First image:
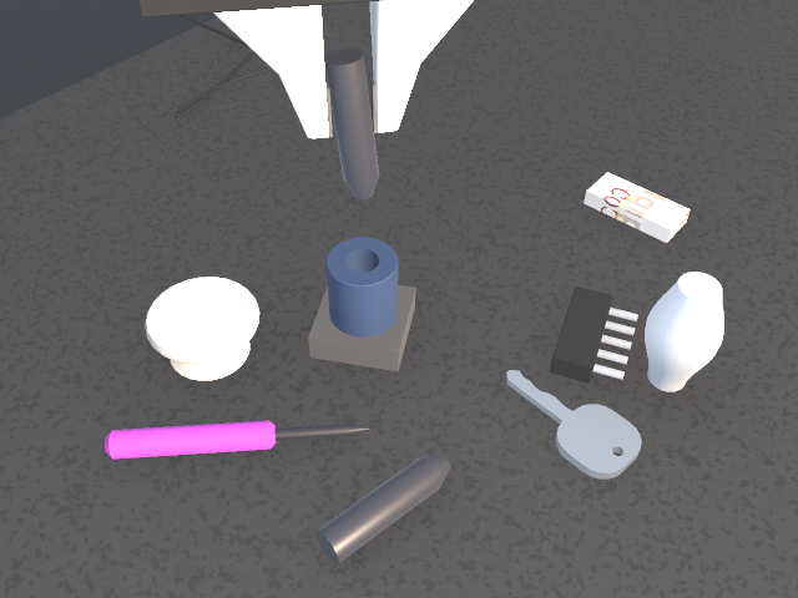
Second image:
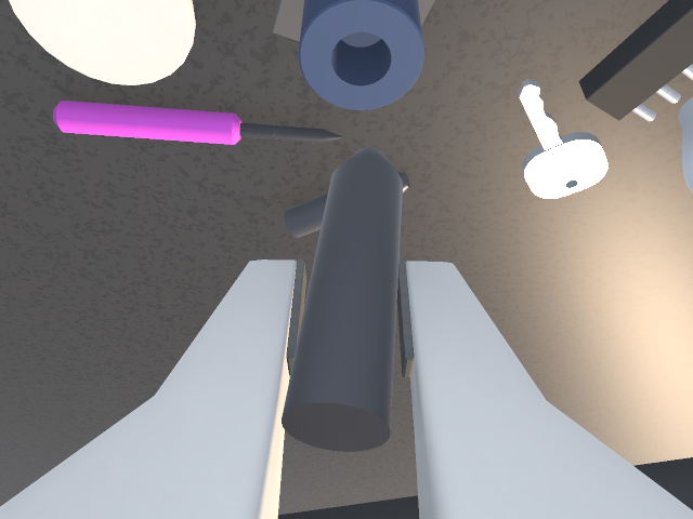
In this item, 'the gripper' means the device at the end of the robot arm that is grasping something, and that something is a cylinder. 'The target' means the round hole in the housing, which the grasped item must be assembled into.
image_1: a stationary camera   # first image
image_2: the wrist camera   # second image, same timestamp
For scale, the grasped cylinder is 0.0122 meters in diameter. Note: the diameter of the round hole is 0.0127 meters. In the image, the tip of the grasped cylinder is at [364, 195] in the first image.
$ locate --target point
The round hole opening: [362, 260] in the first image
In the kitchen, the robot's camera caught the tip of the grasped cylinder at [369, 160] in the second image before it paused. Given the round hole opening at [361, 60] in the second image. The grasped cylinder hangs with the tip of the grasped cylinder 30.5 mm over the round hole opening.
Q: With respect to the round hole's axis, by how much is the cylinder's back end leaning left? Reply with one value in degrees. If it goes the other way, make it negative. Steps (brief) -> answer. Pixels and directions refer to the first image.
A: Tip at [364, 195]
50 mm back along its center line: [343, 56]
If it were straight, that would be at [361, 64]
The difference has a component of 17.8 px left
At about 3.29 px/mm, that's 17.8 / 3.29 = 5.4 mm
Its back end leans asin(5.4 / 50) = 6° that way, so its tip points right
Final answer: 6
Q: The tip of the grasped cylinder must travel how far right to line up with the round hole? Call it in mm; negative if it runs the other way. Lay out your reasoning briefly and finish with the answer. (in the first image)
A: Tip at [364, 195], round hole at [362, 260]
Gap along the axis ≈ 30.5 mm
Pushed straight in, it lands at [365, 260]
Its miss has a component of 3.7 px right
Scale that way ≈ 2.71 px/mm
Offset = 3.7 / 2.71 = 1.4 mm
Final answer: -1.4
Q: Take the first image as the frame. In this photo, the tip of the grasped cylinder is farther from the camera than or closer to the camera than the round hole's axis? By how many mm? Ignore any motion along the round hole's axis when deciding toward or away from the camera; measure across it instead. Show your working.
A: The first image: tip at [364, 195], round hole at [362, 260]
The second image: tip at [369, 160], round hole at [361, 60]
Let g be the gap along the axis, d the offset away from the first image's camera, and s the offset to the right in the first image
s ≈ 1.4 mm
In the first image it looks 22.5 mm out along the axis: 0.73 g + 0.68 d = 22.5
In the second image it looks 16.7 mm out along the axis: 0.55 g - 0.83 d + 0.13 s = 16.7
Solving: g = 30.5 mm, d = 0.3 mm
Final answer: farther, 0.3 mm
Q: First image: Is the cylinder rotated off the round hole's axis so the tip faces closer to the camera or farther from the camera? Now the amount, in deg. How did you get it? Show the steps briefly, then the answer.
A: Tip at [364, 195]
50 mm back along its center line: [343, 56]
If it were straight, that would be at [361, 64]
The difference has a component of 9.8 px farther from the camera
At about 1.69 px/mm, that's 9.8 / 1.69 = 5.8 mm
Its back end leans asin(5.8 / 50) = 7° that way, so its tip points closer to the camera
Final answer: closer, 7°
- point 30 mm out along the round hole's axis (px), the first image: [360, 196]
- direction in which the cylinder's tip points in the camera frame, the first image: [0.11, 0.77, 0.63]
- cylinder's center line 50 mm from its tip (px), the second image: [335, 428]
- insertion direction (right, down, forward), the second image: [0.01, -0.82, 0.58]
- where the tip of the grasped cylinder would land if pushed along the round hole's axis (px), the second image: [367, 59]
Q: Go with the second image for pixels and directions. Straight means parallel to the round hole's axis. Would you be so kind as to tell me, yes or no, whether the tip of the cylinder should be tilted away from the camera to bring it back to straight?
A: No
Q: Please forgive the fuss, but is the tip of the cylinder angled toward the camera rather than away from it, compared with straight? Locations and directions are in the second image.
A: No
